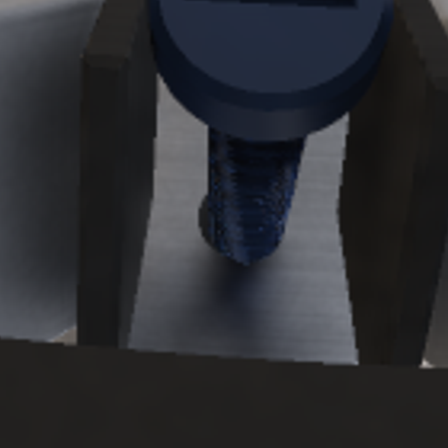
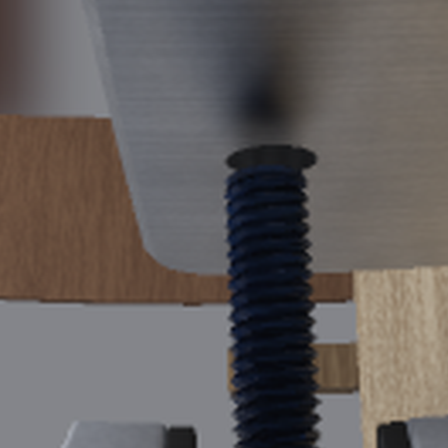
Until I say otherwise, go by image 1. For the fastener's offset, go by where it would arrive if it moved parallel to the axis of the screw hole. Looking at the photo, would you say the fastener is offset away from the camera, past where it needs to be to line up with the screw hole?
No

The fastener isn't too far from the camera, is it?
No, it isn't.

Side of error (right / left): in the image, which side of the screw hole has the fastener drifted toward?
Right
